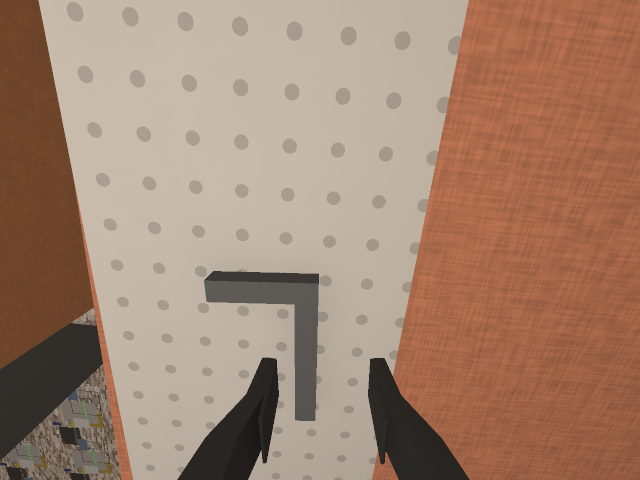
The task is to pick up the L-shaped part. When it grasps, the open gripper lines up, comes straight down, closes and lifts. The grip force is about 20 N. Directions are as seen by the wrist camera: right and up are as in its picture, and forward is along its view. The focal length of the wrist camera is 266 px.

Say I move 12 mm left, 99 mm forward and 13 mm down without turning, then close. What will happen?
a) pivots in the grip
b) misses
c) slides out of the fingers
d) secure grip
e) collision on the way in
d
